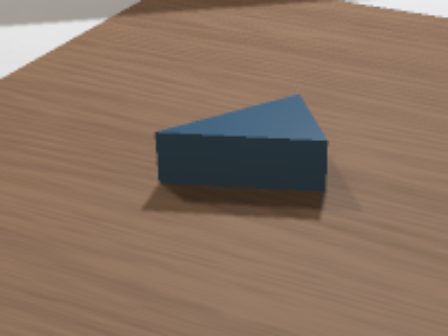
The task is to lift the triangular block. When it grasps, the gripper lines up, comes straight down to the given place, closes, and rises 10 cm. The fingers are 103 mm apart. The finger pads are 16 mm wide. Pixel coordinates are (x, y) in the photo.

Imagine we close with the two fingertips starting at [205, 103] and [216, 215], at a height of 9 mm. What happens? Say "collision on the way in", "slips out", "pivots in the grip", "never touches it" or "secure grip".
secure grip
